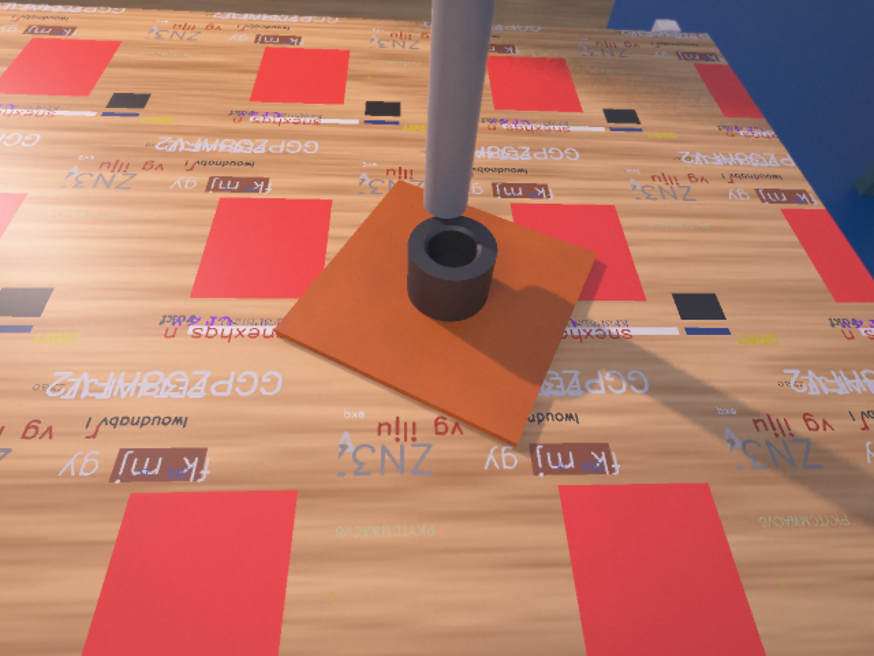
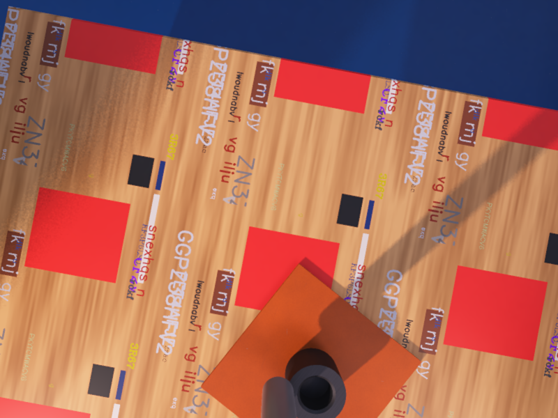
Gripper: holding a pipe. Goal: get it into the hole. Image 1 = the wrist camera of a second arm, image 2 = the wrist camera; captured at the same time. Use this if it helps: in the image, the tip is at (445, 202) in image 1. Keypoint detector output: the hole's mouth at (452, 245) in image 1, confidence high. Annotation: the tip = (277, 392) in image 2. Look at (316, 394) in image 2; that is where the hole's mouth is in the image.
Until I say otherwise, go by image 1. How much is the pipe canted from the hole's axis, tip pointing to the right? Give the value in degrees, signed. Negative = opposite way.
0.0

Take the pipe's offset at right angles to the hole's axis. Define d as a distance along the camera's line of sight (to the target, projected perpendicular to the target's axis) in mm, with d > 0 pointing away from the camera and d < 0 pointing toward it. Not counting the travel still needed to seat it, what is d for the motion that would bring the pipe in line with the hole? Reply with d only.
-23.9

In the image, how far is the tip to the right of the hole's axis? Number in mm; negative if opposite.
-5.1

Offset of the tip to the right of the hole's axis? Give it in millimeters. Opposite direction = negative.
-5.1
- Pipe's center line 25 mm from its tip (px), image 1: (449, 155)
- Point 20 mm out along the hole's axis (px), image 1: (457, 209)
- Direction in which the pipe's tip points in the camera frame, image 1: [-0.06, 0.57, 0.82]
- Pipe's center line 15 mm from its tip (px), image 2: (278, 405)
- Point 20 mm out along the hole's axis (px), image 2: (320, 412)
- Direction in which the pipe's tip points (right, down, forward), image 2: [-0.01, 0.00, 1.00]
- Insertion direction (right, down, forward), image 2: [-0.01, 0.00, 1.00]
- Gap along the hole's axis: 1.5 mm
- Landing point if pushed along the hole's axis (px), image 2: (277, 391)
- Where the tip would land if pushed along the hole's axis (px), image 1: (445, 205)
